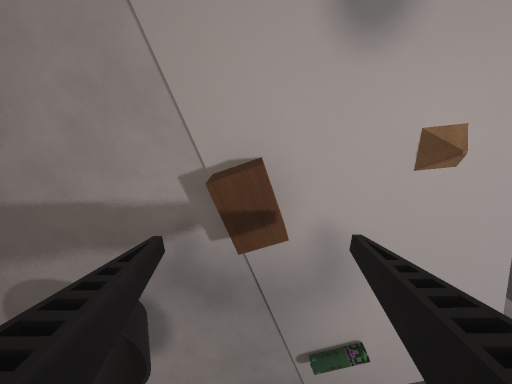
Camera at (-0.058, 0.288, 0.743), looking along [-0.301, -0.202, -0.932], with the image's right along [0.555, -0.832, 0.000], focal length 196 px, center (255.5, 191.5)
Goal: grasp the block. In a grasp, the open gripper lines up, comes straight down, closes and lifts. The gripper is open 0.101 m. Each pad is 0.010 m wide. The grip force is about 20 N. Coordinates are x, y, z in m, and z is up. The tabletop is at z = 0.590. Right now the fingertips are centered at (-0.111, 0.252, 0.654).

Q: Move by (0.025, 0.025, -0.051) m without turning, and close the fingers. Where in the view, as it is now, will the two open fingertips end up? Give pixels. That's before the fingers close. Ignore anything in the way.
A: (176, 160) and (317, 159)

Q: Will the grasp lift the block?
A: No

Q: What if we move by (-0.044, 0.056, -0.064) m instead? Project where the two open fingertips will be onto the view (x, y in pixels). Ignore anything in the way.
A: (114, 203) and (232, 202)

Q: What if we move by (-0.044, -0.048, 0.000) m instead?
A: (203, 324) and (357, 323)
